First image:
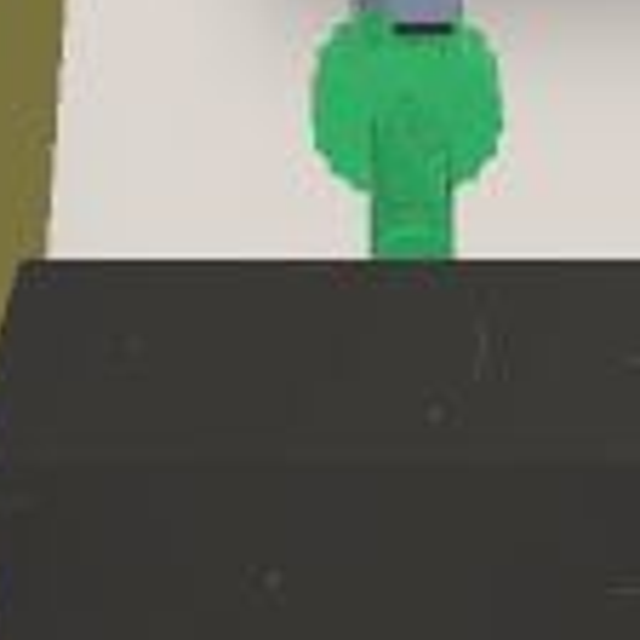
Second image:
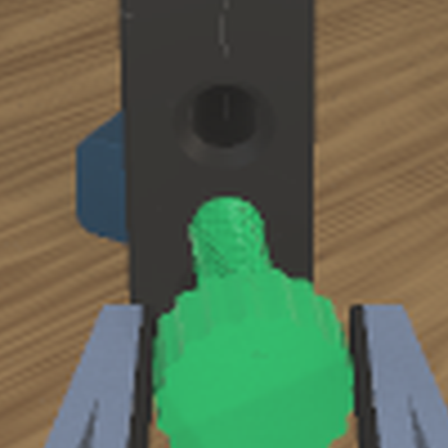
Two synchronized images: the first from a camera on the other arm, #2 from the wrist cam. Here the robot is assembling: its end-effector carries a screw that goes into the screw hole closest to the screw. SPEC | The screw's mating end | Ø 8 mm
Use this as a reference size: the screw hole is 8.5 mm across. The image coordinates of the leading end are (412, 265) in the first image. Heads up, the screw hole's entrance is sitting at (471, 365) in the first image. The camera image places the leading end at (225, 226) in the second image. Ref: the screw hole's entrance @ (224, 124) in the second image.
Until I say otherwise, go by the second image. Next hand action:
Tilt the screw's rear end 6.6° left, pivoting on its leading end. Move the screw 4.6 mm closer to the camera. Then slide it straight in.
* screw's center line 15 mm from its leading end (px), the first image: (408, 163)
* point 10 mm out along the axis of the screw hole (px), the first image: (466, 296)
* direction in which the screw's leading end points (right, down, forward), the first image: [0.01, 0.45, -0.90]
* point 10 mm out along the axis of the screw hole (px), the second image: (223, 168)
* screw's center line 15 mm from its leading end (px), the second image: (240, 310)
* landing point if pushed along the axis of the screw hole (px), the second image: (227, 157)
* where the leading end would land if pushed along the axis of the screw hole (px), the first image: (415, 363)
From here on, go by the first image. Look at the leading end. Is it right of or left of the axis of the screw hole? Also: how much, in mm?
4.6 mm left
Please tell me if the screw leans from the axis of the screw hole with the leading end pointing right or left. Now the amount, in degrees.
0.2° right
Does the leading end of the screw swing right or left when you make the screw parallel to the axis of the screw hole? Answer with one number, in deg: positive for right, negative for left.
-0.2
